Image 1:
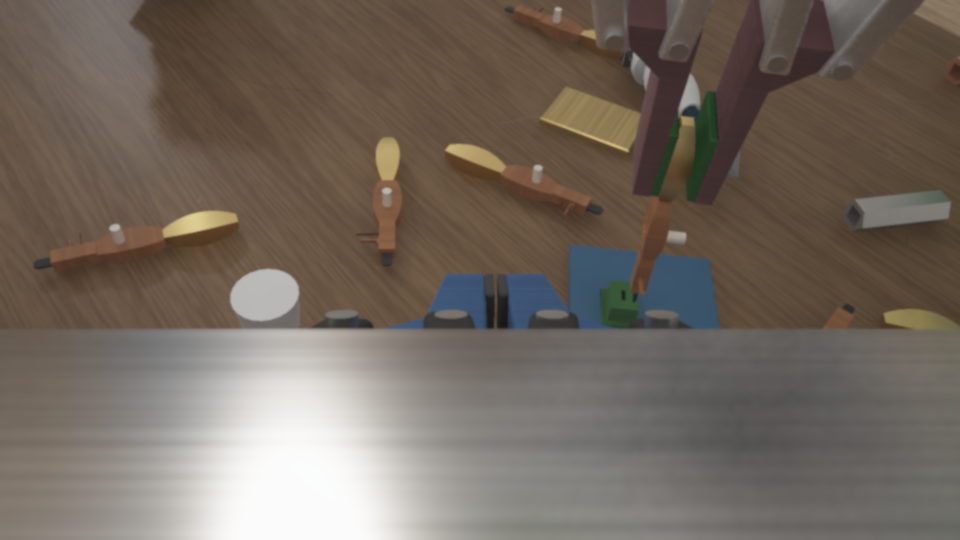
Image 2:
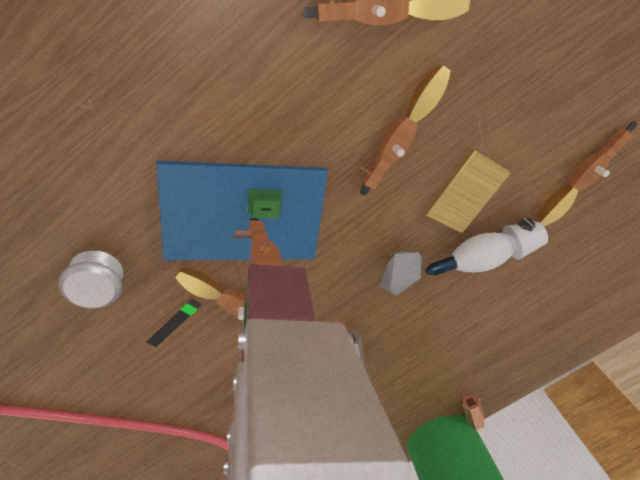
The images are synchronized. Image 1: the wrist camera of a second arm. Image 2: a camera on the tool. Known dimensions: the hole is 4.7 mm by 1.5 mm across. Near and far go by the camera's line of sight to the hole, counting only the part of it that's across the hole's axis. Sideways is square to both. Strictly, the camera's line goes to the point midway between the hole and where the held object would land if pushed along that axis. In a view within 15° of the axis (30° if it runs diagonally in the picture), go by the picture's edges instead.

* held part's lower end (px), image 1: [633, 299]
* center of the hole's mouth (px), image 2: [266, 209]

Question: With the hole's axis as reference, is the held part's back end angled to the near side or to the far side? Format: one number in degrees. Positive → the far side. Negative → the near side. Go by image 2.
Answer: 1

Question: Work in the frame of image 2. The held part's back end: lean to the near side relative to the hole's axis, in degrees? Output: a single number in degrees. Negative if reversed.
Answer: -1
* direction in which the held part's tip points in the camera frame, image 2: [-0.27, -0.53, 0.80]

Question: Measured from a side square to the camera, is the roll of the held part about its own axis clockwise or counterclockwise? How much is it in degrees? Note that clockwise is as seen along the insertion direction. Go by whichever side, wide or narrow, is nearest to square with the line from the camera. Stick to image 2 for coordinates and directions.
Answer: Unclear from this view: probably between 34 degrees clockwise and 1 degree clockwise. I'd look again from closer, or from another side.
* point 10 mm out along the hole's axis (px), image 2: [268, 219]
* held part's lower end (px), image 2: [253, 218]
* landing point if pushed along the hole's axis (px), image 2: [252, 213]

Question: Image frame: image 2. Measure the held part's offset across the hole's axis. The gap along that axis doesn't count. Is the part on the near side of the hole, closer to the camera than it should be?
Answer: No

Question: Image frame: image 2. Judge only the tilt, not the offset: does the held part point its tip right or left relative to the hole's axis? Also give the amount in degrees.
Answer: left, 4 degrees
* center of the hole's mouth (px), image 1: [623, 295]
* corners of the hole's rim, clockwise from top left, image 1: [621, 289], [625, 290], [626, 300], [621, 299]
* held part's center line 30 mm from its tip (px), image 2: [263, 253]
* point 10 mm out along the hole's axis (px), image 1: [629, 276]
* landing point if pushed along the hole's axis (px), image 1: [630, 309]
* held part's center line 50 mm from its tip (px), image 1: [668, 185]
